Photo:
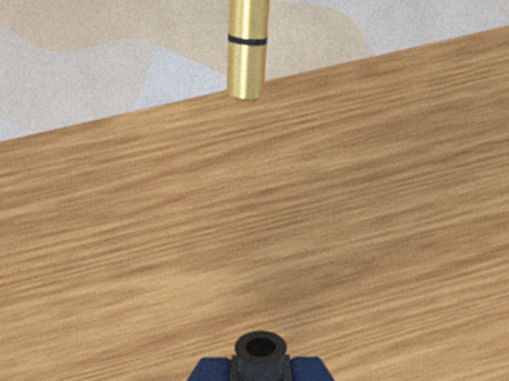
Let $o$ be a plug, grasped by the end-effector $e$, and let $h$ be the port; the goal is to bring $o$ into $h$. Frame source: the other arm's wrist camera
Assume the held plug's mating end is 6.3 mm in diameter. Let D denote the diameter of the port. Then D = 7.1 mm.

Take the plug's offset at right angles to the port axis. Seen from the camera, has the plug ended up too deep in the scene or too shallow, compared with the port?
Too shallow
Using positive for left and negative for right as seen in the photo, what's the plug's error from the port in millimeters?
+2.6 mm
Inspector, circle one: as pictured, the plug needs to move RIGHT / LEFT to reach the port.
Right
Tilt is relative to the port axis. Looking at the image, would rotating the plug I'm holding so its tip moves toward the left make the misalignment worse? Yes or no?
Yes
